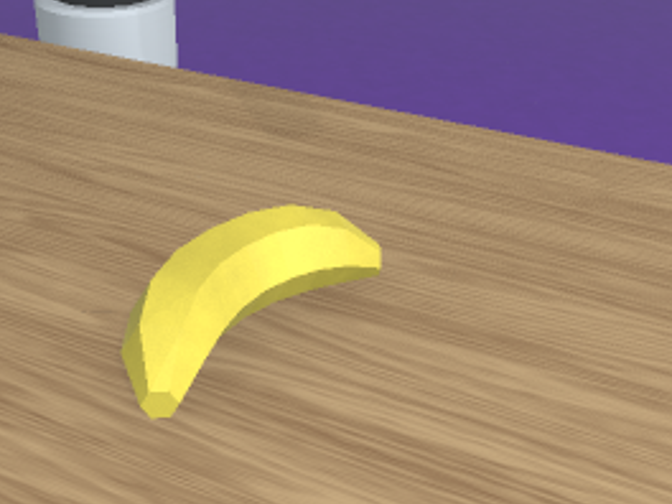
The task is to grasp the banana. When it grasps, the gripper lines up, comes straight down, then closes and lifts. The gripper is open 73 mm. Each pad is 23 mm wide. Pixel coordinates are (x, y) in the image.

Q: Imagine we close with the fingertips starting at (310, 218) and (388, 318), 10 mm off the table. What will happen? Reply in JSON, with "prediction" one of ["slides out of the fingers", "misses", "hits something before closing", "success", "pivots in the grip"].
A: {"prediction": "success"}
